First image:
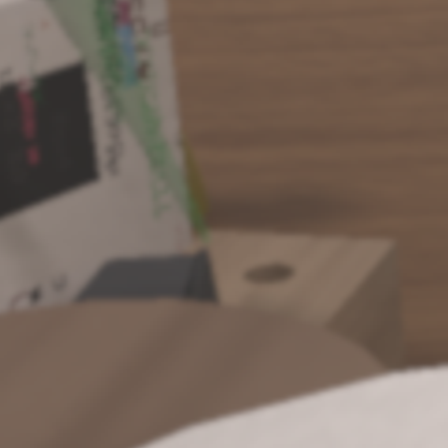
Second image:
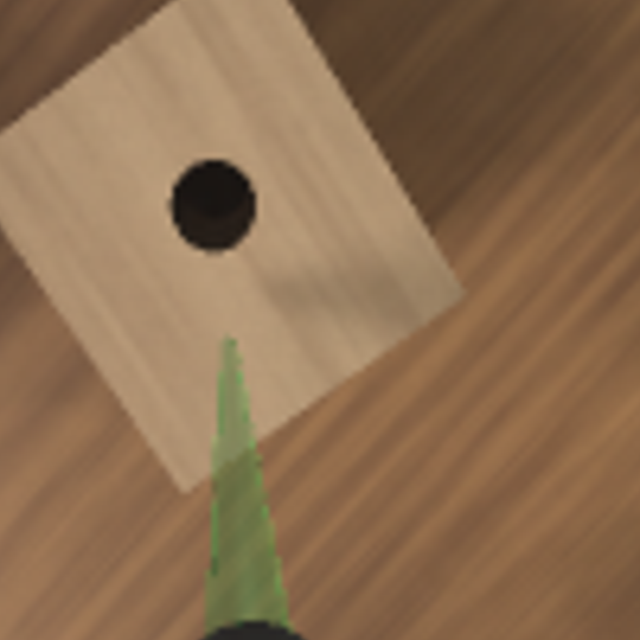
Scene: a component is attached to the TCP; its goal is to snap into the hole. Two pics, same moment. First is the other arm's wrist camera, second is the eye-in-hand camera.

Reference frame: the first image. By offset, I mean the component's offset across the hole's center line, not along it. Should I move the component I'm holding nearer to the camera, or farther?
I should move it farther.

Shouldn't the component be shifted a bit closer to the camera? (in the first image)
No

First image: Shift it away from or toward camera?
Away

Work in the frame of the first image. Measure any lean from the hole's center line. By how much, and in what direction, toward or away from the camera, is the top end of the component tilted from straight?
14° toward the camera

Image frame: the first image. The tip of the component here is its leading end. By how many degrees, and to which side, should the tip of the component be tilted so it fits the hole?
19° to the left

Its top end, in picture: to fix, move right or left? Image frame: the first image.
right

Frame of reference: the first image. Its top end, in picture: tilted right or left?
left

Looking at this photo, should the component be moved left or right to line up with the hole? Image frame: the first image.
It should be moved right.
